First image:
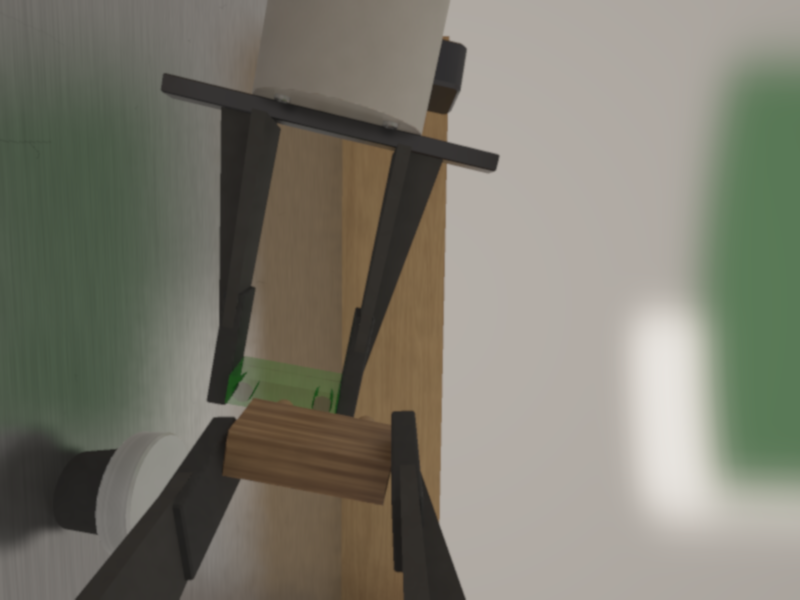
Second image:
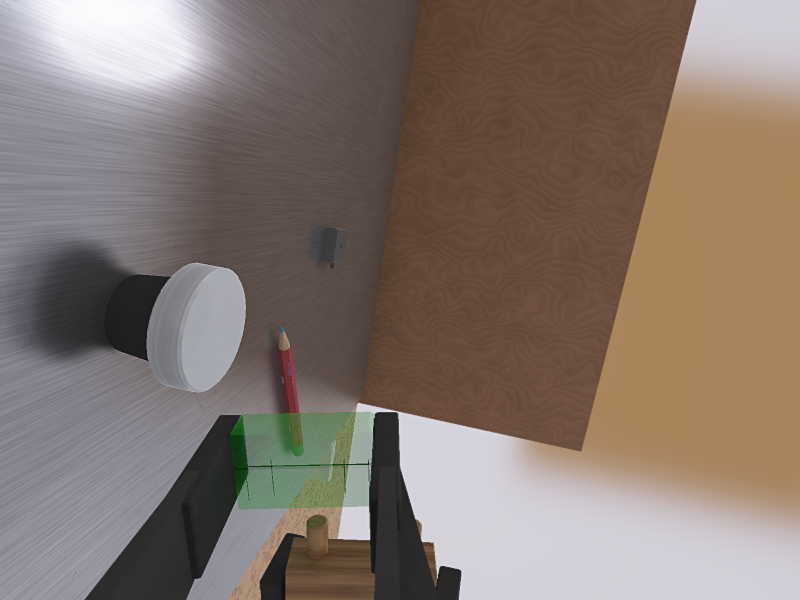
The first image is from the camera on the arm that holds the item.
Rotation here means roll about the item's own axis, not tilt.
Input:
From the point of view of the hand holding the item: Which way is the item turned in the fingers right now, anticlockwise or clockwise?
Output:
clockwise
